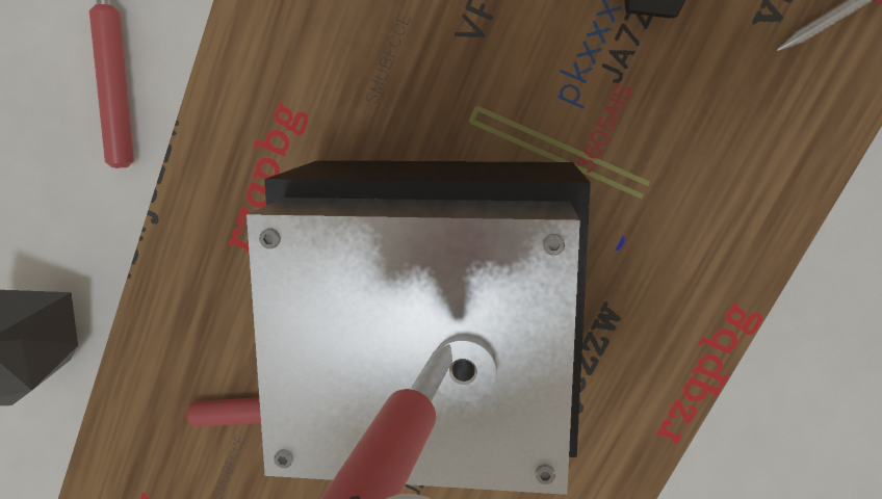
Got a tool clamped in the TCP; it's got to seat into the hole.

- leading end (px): (449, 345)
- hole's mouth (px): (463, 371)
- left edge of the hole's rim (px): (451, 369)
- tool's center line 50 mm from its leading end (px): (373, 477)
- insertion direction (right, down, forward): [0.11, -0.23, 0.97]
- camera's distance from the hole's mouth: 15.5 cm
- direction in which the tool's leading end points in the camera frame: [0.25, -0.24, 0.94]
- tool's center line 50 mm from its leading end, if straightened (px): (418, 475)
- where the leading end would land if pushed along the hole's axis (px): (452, 333)
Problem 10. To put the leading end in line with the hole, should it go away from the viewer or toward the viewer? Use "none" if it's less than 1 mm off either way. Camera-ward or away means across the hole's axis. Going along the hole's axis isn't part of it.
away
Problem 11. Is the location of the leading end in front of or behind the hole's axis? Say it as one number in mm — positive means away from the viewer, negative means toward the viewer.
-8.5
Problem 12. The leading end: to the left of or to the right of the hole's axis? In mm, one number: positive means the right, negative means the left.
-4.2
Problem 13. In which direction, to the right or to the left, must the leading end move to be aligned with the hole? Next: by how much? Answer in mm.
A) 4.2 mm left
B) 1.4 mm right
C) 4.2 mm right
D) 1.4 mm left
C
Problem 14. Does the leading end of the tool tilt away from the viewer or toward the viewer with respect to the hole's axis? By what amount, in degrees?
toward, 3°
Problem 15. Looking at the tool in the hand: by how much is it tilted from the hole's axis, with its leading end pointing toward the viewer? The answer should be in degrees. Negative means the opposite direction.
3
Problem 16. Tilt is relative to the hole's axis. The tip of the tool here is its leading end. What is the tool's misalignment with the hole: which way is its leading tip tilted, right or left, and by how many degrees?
Right, 7 degrees
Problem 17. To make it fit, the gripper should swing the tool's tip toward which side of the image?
Left
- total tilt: 8°
